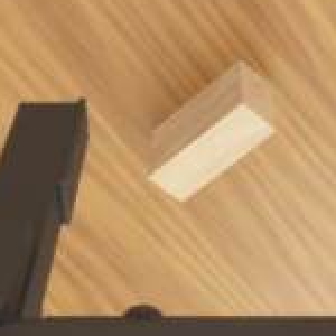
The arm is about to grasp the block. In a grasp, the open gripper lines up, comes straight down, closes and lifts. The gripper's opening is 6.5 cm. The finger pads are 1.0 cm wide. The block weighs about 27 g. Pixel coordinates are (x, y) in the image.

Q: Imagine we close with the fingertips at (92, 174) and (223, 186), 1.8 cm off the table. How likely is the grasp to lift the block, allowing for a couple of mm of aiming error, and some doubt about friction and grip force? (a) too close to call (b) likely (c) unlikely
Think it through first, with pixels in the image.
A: Way in: clear.
The fingers overlap it by 1.5 cm from their tips.
They only catch its edge, so the first finger pushes it aside.
Answer: c
